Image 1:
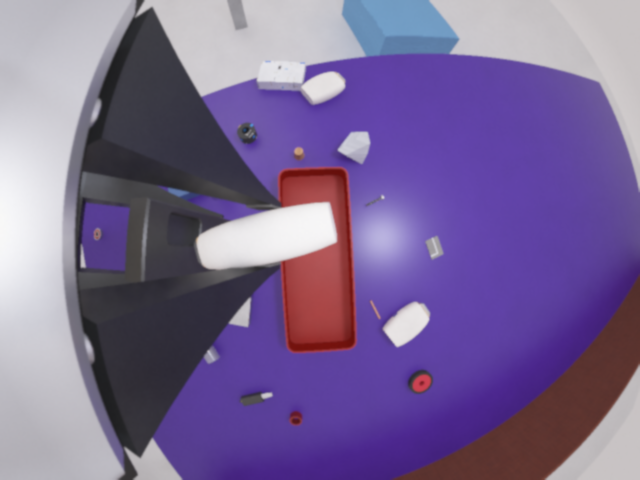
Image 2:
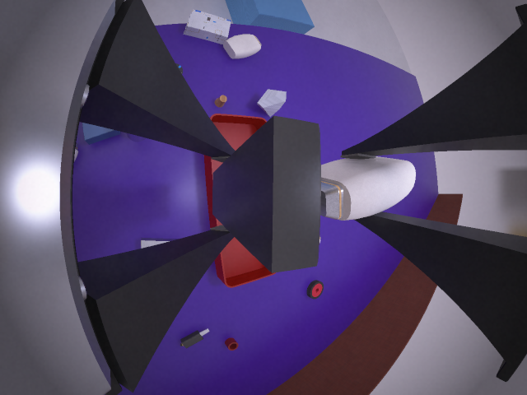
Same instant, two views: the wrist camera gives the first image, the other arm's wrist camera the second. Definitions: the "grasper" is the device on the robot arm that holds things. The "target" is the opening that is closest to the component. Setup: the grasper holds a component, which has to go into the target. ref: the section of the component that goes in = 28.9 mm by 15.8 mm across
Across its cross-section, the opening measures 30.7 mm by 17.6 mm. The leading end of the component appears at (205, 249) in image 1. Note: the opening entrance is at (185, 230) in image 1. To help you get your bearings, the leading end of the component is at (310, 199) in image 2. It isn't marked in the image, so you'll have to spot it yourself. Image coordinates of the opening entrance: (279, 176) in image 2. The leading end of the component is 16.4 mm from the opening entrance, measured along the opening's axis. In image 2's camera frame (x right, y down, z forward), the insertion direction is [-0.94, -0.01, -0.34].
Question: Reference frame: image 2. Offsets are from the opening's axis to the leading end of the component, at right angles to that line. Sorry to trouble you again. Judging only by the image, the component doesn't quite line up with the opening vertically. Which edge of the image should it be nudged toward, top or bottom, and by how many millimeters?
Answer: Top, 10 mm
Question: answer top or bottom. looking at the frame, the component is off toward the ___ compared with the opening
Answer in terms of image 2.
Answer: bottom
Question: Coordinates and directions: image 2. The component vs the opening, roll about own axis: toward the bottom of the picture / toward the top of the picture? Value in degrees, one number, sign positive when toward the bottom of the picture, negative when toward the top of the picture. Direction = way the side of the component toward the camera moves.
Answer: 13.3
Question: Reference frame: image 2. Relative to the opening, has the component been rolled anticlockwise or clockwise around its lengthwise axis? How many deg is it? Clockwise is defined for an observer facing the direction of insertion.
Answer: 13.3° anticlockwise
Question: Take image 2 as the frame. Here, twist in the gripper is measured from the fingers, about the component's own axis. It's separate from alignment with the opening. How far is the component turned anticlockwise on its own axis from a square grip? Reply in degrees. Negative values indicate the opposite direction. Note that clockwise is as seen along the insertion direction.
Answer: 8.9
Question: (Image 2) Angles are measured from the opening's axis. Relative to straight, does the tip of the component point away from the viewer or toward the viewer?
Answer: toward
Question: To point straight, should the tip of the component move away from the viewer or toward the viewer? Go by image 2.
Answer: away
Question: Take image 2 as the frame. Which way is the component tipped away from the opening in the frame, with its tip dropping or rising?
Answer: dropping
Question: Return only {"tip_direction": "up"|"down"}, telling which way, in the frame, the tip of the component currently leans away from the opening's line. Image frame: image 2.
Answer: {"tip_direction": "down"}
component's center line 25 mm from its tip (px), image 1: (244, 240)
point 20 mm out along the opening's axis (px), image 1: (212, 231)
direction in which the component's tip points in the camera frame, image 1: [-0.97, 0.21, 0.09]
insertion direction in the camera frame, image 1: [-0.99, -0.04, 0.16]
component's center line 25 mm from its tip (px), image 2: (347, 187)
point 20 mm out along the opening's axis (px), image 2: (317, 178)
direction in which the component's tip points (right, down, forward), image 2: [-0.89, 0.25, -0.38]
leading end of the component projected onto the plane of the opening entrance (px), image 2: (278, 199)
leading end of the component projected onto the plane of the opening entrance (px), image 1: (184, 247)
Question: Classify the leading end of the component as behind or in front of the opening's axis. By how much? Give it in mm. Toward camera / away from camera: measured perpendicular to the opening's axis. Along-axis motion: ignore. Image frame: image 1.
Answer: 0 mm
